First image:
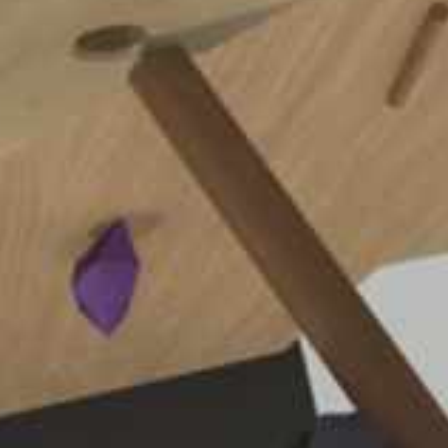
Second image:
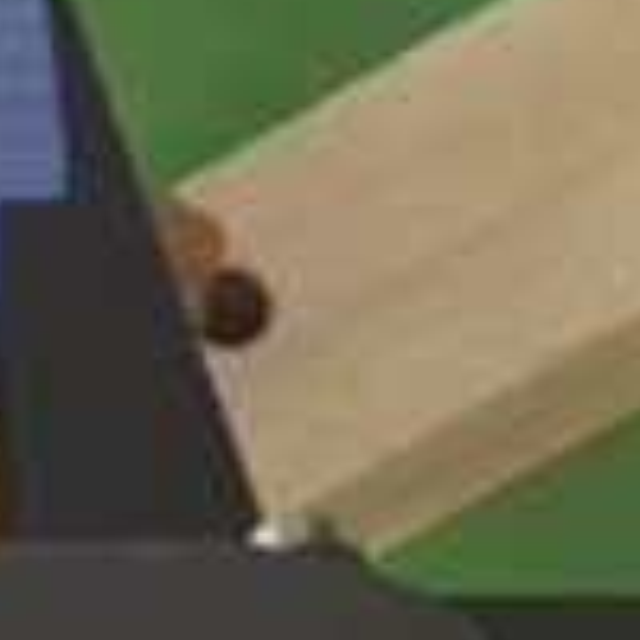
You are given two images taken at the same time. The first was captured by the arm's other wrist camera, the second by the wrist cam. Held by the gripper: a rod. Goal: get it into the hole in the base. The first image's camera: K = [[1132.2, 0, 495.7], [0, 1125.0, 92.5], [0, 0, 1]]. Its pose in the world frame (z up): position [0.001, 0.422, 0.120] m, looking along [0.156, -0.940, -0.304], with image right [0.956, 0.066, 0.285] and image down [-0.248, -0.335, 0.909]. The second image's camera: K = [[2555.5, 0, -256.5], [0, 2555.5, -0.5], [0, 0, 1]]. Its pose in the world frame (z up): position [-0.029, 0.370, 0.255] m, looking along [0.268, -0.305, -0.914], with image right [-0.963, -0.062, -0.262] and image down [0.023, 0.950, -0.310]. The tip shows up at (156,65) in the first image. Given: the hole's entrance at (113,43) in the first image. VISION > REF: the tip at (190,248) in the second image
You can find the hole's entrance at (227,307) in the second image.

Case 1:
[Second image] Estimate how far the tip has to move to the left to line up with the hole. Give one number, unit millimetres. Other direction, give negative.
-2.2

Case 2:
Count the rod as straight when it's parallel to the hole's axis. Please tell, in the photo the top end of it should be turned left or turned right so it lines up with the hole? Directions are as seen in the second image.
right

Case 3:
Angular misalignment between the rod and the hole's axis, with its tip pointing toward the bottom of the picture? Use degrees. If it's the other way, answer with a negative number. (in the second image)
1

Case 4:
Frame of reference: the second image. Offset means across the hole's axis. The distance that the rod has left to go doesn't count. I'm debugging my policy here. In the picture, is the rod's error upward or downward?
Upward

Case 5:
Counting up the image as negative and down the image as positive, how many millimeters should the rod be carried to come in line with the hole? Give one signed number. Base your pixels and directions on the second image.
+4.0 mm

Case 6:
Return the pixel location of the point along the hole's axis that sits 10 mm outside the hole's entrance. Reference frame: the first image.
(136,155)

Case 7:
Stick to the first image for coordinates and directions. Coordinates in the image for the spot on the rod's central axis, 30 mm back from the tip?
(357,350)

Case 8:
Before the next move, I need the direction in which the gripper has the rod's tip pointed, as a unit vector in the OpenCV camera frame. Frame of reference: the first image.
[-0.60, -0.76, 0.23]

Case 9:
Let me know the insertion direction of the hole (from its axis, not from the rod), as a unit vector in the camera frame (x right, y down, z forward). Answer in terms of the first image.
[-0.29, -0.91, 0.30]

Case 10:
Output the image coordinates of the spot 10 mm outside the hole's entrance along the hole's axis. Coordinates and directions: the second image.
(214,276)

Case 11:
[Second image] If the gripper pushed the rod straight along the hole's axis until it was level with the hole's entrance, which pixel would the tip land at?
(191,252)

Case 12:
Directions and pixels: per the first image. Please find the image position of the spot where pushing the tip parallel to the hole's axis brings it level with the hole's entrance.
(153,53)

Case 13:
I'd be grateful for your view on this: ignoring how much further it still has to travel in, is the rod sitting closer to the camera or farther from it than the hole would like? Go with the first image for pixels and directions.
farther

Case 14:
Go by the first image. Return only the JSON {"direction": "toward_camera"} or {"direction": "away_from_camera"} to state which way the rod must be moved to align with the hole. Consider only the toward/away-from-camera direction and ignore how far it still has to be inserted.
{"direction": "toward_camera"}
